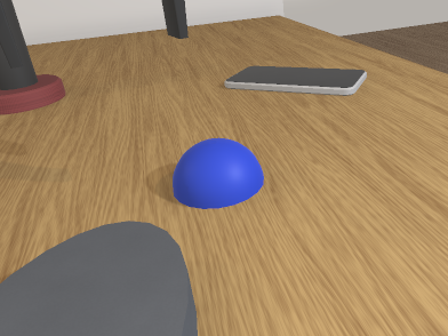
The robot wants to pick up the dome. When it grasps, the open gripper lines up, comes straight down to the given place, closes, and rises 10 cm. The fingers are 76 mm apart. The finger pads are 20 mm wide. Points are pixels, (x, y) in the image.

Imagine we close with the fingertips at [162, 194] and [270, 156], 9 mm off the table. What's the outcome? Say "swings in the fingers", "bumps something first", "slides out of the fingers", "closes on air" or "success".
success
